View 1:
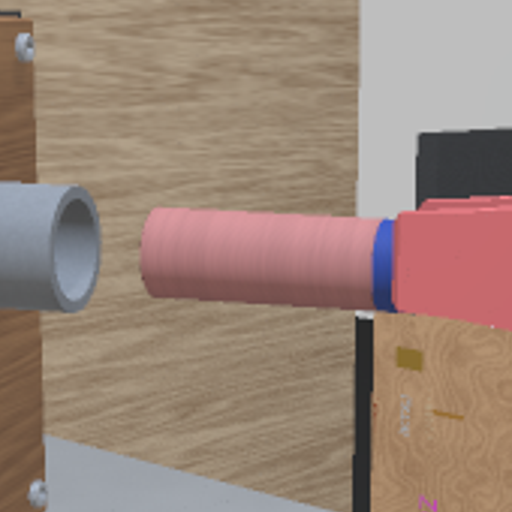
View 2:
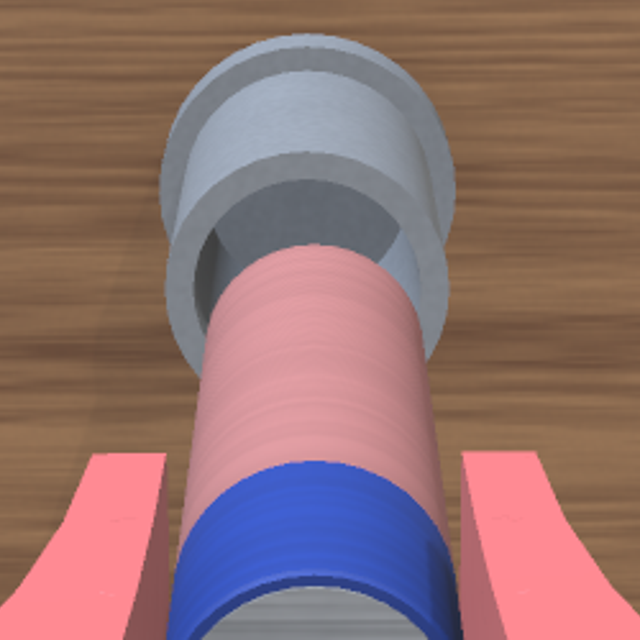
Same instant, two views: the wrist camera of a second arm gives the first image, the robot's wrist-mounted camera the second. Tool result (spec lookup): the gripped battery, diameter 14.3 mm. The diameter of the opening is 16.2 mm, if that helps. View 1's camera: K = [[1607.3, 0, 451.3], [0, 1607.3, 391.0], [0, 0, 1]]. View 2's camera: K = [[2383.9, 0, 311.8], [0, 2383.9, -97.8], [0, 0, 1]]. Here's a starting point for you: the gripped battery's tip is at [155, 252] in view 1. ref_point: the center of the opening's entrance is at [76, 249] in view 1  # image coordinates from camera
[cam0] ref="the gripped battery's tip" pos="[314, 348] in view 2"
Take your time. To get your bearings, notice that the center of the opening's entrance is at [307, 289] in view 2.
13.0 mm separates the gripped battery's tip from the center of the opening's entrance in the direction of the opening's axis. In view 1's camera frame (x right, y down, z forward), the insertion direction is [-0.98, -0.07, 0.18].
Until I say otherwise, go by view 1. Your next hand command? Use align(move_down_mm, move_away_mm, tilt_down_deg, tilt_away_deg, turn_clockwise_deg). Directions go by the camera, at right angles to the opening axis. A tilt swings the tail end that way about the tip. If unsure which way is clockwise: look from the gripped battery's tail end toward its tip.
align(0.3, -0.5, 0, 0, 0)
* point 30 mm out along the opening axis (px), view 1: [257, 260]
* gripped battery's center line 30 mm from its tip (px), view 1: [338, 263]
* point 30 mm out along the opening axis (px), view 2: [306, 449]
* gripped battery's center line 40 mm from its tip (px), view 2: [314, 622]
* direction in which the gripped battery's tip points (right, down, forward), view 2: [0.00, -0.15, 0.99]
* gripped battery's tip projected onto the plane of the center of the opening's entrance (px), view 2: [314, 286]
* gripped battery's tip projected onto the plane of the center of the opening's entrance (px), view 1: [77, 247]
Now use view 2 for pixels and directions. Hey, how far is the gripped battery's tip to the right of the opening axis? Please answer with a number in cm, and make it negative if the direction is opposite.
0.05
